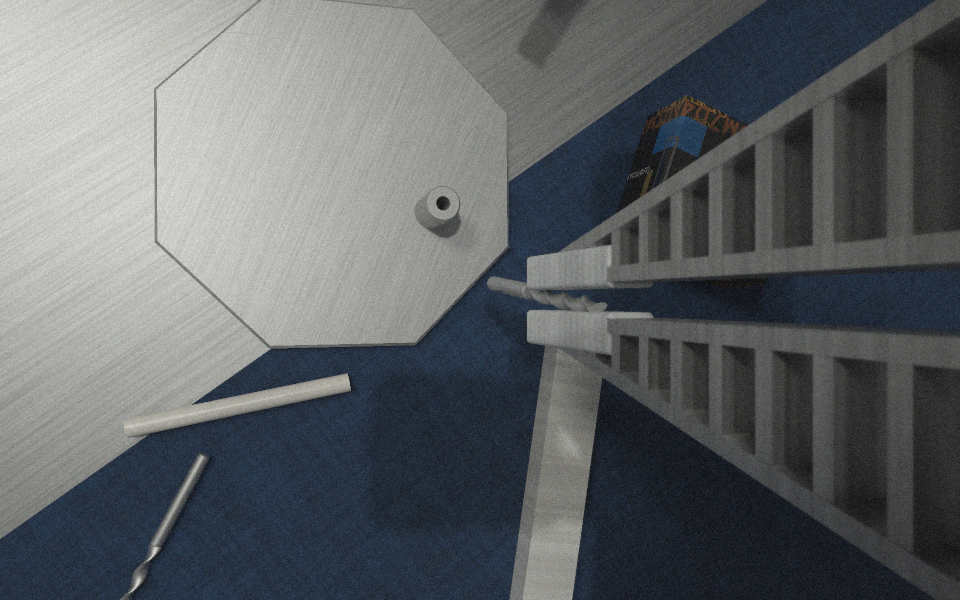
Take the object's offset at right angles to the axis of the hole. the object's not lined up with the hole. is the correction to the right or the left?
to the left
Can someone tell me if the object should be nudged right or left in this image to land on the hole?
It should be nudged left.
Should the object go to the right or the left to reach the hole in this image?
The left
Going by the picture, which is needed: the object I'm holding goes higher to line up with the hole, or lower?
higher
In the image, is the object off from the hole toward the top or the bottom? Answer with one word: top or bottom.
bottom
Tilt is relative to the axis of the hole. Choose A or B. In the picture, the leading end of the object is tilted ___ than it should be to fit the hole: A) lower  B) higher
B
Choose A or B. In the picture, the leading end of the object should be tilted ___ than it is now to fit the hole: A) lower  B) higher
A
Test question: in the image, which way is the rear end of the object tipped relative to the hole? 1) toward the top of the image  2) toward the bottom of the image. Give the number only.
2
